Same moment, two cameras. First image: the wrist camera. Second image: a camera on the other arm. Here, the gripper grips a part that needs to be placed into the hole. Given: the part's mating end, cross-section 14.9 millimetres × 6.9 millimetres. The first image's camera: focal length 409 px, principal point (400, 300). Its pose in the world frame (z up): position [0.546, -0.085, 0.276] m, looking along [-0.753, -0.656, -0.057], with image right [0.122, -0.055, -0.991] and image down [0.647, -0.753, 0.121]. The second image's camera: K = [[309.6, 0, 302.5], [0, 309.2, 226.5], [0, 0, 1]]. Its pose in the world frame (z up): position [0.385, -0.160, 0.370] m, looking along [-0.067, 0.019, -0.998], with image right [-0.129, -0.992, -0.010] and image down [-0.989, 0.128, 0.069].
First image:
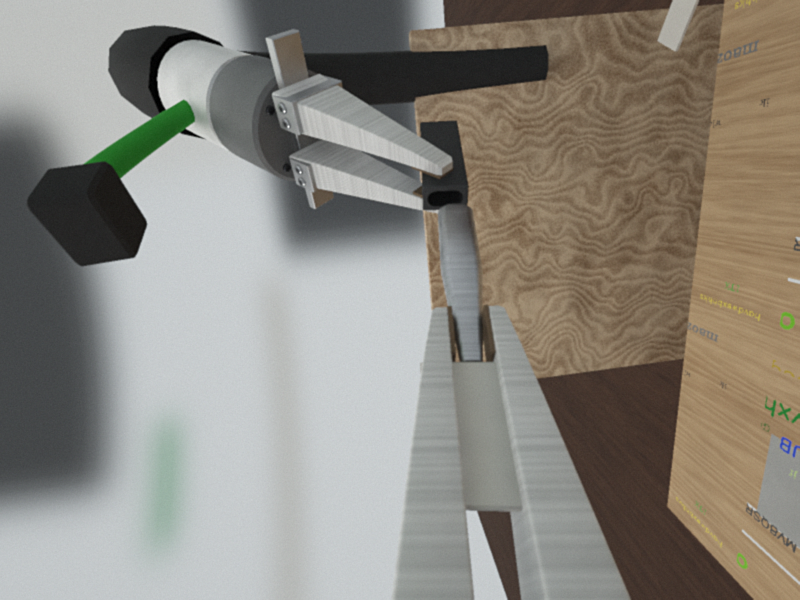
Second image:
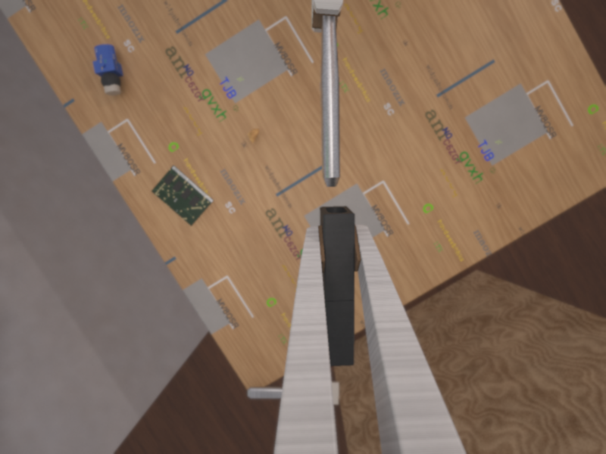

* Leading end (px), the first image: (454, 207)
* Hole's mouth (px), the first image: (445, 198)
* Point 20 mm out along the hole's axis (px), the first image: (447, 225)
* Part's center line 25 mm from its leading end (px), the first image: (458, 244)
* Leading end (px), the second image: (331, 185)
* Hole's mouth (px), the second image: (336, 209)
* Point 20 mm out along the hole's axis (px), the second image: (335, 161)
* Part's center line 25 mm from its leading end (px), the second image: (330, 124)
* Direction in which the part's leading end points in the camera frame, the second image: [0.04, 0.97, 0.23]
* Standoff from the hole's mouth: 9.8 mm
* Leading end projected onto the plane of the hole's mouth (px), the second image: (331, 208)
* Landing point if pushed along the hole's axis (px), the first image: (453, 195)
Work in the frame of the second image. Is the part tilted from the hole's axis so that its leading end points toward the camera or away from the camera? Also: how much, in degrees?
Away, 1 degree
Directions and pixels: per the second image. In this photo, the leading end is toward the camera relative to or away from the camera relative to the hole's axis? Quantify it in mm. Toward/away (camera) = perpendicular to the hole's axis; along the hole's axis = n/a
Away, 3.3 mm
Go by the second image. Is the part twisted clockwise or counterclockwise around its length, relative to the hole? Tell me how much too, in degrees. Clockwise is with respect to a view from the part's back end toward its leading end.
Clockwise, 1 degree
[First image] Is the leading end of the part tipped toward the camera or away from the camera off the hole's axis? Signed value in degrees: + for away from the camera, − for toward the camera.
0
